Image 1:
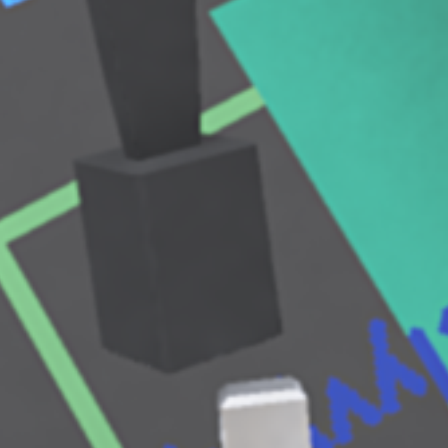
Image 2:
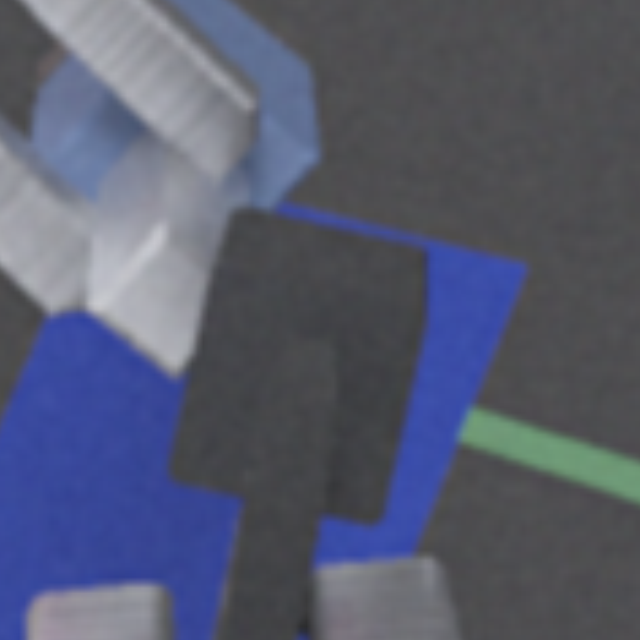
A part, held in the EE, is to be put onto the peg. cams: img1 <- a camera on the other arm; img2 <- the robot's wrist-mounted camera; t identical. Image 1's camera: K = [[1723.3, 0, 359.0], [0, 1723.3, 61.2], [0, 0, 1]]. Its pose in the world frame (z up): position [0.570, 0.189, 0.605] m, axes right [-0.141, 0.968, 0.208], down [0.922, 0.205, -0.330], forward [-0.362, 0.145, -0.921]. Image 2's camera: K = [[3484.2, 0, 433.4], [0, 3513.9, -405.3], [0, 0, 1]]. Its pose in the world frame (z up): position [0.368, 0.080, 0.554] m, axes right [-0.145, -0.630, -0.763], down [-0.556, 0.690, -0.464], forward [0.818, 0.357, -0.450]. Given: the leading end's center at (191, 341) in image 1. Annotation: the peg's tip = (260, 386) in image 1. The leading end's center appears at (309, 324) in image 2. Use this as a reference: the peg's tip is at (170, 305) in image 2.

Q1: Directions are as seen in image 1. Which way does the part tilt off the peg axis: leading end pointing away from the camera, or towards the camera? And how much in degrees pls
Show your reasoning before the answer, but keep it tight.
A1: If it were straight, the part would be seen about 81° from end-on
It's seen about 72° from end-on
Its rear end leans 81 - 72 = 9° towards the camera, so its leading end points away from the camera
=> away, 9 degrees

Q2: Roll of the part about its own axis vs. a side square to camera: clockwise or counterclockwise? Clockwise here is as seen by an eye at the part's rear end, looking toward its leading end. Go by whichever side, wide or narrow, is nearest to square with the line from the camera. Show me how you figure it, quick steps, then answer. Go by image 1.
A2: Across its leading end, its midline runs from (131, 362) to (249, 322)
Square to the camera, that would run from (122, 353) to (260, 330)
So it's rolled about 28° counterclockwise
=> counterclockwise

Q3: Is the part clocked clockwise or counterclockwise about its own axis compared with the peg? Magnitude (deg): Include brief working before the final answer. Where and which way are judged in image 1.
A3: Across its leading end, its midline runs from (131, 362) to (249, 322)
Matched to the peg, that would run from (122, 353) to (260, 330)
So it's rolled about 28° counterclockwise
=> counterclockwise, 28 degrees

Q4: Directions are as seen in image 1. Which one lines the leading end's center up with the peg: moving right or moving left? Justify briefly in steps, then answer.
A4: Leading end at (191, 341), peg at (260, 386)
Gap along the axis ≈ 3.9 mm
Pushed straight on, it lands at (195, 380)
Its miss has a component of 64.1 px left
Scale that way ≈ 10.13 px/mm
Offset = 64.1 / 10.13 = 6.3 mm
=> right

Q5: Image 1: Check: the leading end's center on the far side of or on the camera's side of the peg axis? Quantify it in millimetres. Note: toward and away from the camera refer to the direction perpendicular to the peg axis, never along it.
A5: far side, 7.0 mm

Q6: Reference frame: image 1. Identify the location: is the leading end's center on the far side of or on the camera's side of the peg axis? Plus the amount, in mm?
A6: far side, 7.0 mm

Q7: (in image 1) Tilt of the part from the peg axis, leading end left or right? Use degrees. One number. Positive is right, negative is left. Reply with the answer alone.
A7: 3

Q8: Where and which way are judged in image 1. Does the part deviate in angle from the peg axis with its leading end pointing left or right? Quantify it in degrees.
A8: right, 3 degrees
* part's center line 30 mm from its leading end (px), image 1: (149, 50)
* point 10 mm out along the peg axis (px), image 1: (251, 284)
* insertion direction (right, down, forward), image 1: [0.09, 1.00, 0.01]
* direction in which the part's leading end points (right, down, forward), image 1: [0.12, 0.98, 0.16]
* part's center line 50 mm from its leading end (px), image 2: (273, 534)
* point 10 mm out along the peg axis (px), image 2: (169, 358)
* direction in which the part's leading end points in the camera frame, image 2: [0.00, -0.02, 1.00]
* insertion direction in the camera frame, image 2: [-0.07, -0.15, 0.99]
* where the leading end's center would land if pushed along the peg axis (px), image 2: (307, 303)

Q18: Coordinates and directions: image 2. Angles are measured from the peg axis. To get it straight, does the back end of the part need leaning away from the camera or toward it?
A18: Away from the camera

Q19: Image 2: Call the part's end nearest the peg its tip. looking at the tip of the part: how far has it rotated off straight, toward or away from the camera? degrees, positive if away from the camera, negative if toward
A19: +8°
